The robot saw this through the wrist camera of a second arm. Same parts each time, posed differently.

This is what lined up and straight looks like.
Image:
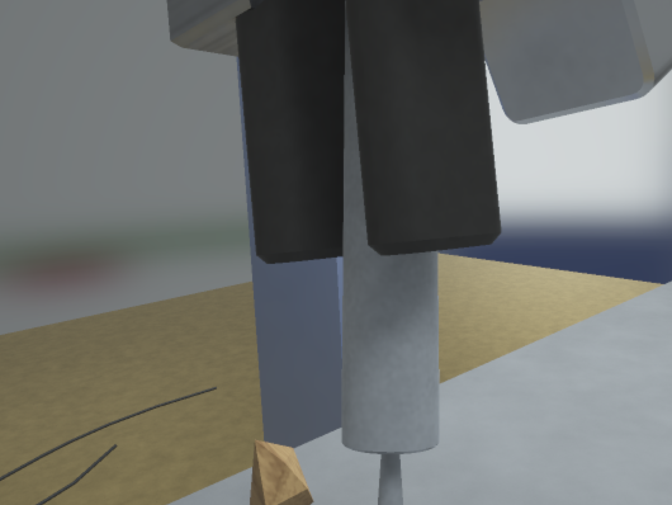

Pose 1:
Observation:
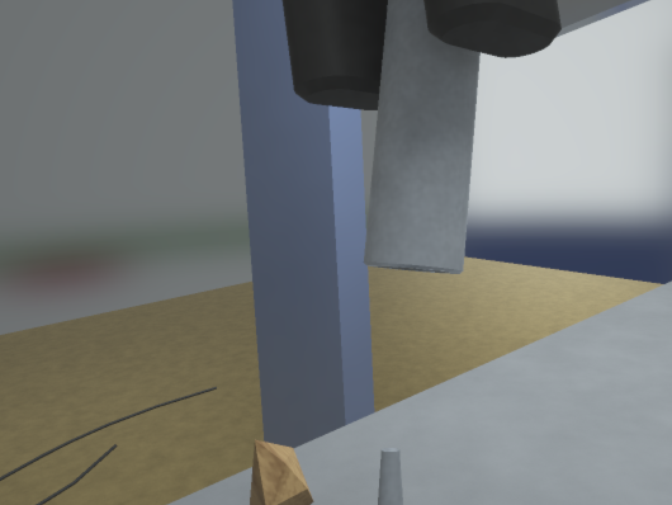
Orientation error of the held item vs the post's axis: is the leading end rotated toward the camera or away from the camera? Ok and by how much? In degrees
Away, 1°

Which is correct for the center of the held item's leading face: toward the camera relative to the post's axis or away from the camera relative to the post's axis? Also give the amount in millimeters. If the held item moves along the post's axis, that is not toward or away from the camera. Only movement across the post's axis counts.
Toward, 3.3 mm

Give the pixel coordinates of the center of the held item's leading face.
(413, 269)

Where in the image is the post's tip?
(390, 449)

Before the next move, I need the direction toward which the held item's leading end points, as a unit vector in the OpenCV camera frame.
[-0.09, 0.99, -0.09]

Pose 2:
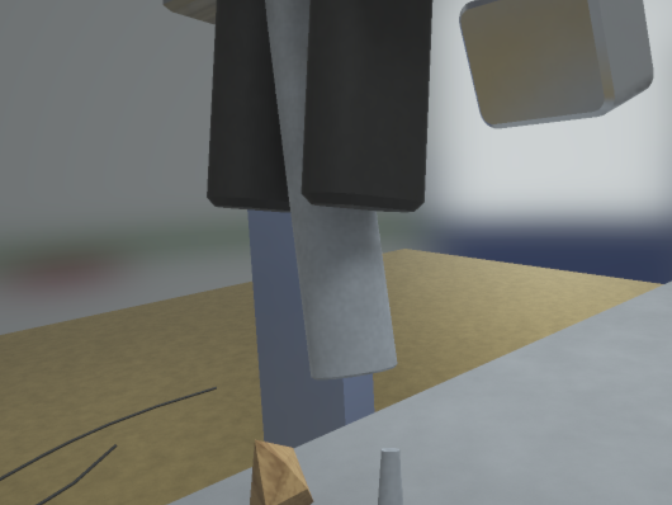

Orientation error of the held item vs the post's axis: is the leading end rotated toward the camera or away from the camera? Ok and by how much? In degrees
0°

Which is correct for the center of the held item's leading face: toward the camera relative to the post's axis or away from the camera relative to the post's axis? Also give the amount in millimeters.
Away, 8.7 mm

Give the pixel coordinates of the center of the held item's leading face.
(354, 372)

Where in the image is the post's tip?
(390, 449)

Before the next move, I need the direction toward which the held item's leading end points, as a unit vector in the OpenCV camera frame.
[0.14, 0.98, -0.11]

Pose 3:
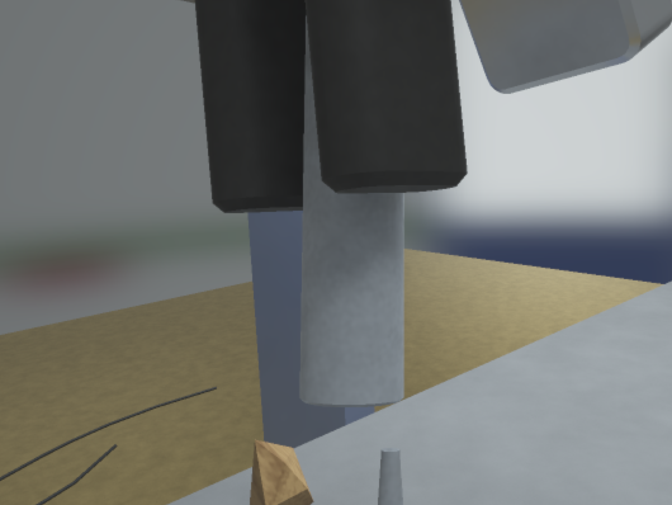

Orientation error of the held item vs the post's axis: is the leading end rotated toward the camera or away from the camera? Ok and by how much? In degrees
0°

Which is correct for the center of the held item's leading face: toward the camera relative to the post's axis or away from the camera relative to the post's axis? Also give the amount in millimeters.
Toward, 4.4 mm

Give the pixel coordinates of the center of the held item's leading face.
(352, 399)

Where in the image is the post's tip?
(390, 449)

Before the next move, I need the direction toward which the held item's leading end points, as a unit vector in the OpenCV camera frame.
[0.00, 0.99, -0.12]
